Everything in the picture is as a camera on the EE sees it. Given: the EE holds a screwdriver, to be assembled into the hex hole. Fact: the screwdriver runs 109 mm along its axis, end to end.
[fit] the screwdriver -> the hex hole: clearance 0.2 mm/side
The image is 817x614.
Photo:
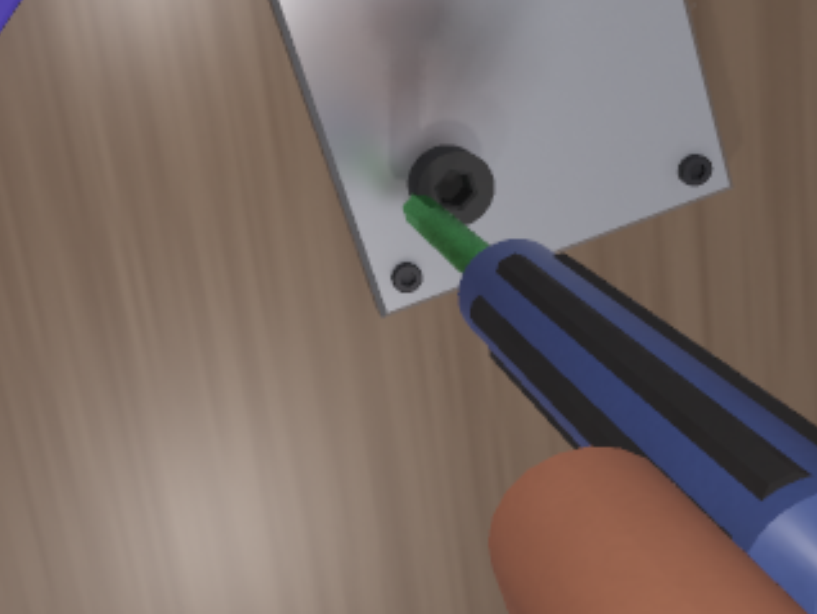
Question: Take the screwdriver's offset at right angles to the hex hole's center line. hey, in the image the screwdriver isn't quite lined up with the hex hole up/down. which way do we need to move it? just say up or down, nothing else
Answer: up
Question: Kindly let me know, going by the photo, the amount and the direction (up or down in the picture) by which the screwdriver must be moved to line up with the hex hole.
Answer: Up, 2 mm
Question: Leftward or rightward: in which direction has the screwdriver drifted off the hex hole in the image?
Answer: Leftward
